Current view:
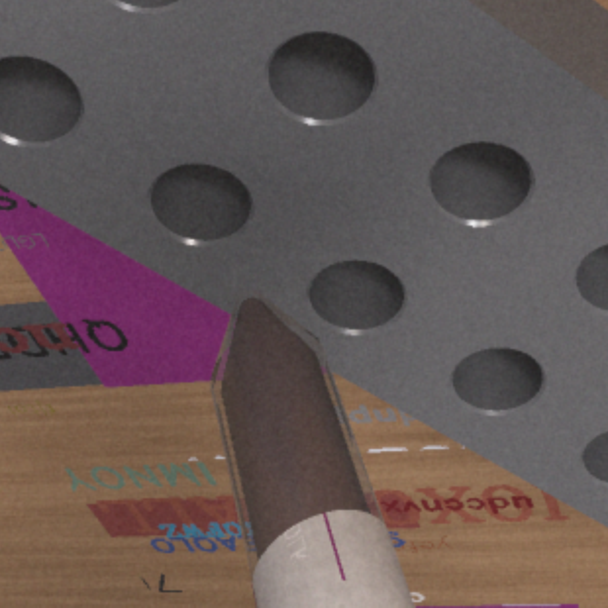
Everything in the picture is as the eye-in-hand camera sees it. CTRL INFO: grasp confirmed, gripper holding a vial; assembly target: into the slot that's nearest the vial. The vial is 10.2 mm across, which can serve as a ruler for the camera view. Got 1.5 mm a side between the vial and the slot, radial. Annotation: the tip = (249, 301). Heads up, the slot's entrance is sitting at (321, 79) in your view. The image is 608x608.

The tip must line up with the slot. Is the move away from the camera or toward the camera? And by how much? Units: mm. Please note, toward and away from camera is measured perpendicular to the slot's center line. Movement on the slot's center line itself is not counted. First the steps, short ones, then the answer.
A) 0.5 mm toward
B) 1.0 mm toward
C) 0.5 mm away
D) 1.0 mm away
Tip at (249, 301), slot at (321, 79)
Gap along the axis ≈ 35.1 mm
Pushed straight in, it lands at (287, 81)
Its miss has a component of 6.5 px away from the camera
Scale that way ≈ 6.62 px/mm
Offset = 6.5 / 6.62 = 1.0 mm
=> B

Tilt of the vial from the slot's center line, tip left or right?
left

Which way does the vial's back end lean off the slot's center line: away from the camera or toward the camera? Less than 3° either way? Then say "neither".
toward
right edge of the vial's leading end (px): (262, 299)
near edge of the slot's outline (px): (328, 35)
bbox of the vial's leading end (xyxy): [235, 290, 262, 312]
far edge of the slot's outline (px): (314, 121)
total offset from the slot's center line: 4.2 mm
